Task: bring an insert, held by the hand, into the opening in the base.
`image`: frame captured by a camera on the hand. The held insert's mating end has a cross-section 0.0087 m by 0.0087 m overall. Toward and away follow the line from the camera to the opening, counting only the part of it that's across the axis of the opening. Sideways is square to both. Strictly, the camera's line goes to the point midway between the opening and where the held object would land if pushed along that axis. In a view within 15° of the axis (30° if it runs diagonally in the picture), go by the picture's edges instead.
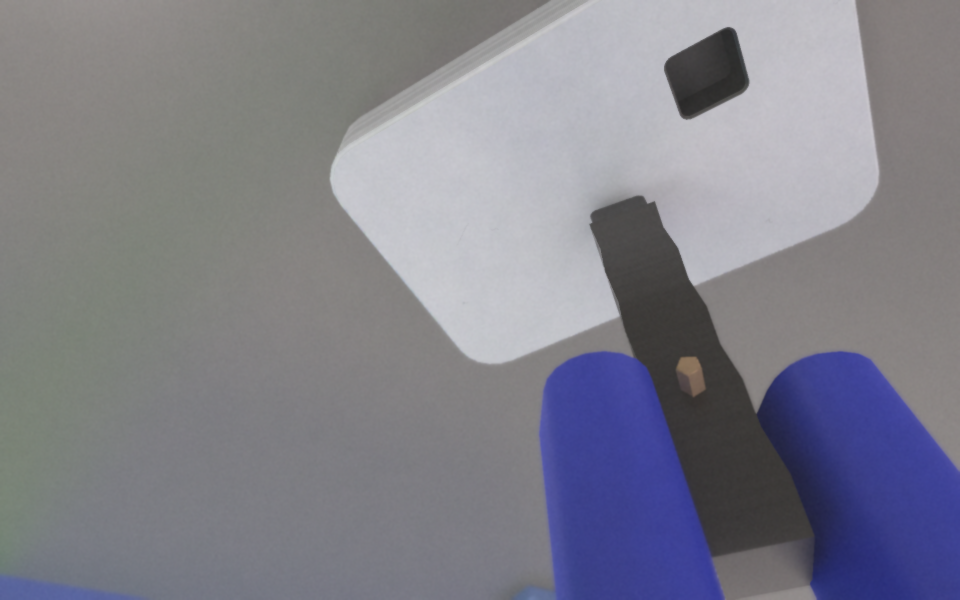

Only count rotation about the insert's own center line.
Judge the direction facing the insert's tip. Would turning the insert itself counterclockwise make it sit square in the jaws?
Yes

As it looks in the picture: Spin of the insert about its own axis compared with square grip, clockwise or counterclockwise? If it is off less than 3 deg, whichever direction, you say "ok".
Counterclockwise
